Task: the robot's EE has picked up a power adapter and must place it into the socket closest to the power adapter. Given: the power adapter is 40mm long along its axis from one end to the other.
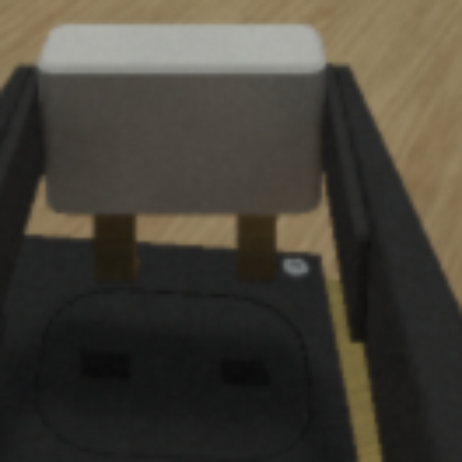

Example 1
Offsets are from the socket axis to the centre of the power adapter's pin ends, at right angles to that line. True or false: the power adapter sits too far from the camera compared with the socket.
True

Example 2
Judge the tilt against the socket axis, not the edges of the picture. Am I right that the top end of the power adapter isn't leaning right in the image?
Yes

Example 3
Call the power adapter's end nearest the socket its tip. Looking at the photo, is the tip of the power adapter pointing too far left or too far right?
It's pointing too far right.

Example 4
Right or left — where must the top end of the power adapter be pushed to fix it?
It must be pushed to the right.
